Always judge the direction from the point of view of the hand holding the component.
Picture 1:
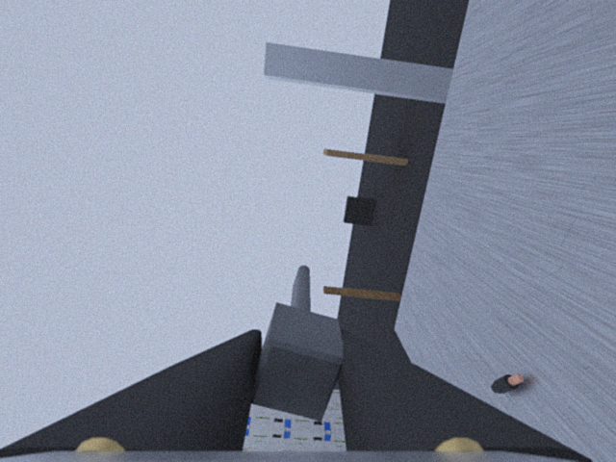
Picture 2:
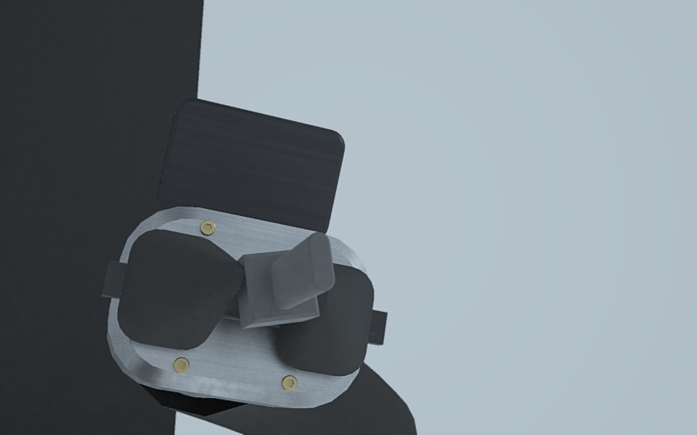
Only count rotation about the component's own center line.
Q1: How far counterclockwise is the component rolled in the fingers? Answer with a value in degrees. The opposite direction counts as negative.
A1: -17
